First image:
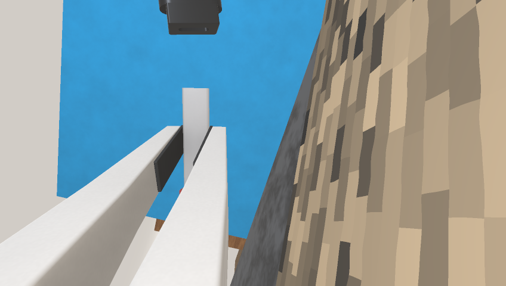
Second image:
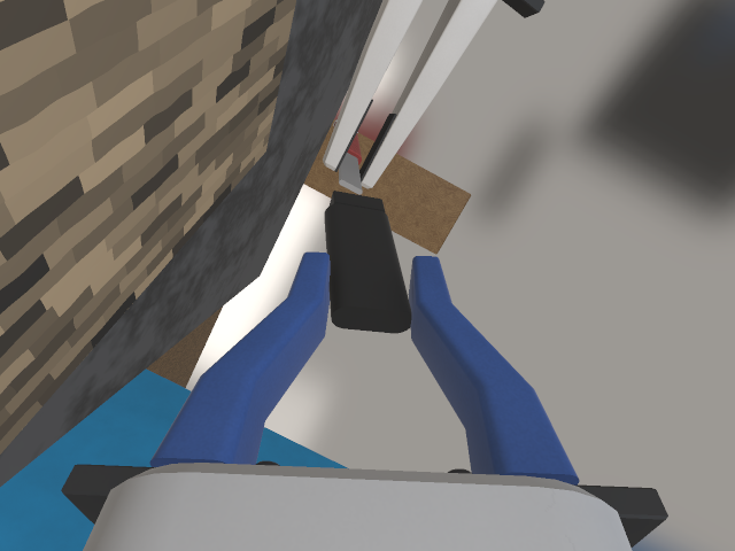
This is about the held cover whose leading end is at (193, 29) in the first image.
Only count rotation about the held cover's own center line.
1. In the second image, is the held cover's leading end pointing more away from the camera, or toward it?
away

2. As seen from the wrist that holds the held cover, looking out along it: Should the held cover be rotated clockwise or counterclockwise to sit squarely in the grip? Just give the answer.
counterclockwise

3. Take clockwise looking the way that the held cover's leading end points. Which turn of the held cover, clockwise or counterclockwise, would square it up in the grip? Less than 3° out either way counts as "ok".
counterclockwise

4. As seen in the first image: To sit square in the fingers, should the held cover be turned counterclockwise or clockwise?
clockwise

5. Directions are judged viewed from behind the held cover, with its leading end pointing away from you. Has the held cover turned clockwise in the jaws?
yes
